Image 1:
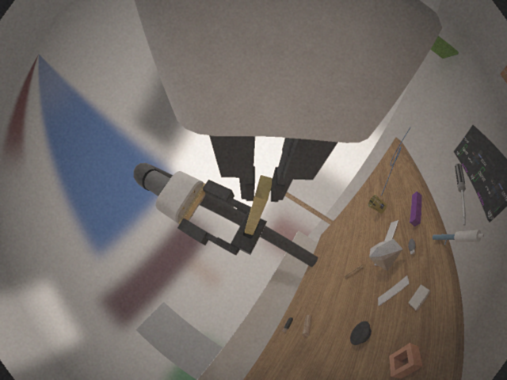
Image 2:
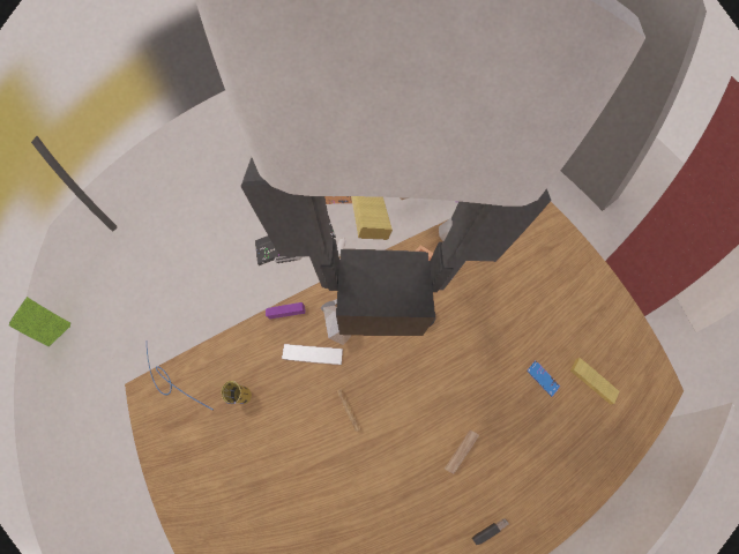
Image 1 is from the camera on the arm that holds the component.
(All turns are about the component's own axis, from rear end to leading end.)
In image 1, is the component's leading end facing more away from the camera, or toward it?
Away
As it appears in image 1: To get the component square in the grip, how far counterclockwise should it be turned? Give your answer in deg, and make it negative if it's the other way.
13
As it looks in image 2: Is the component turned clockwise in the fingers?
No
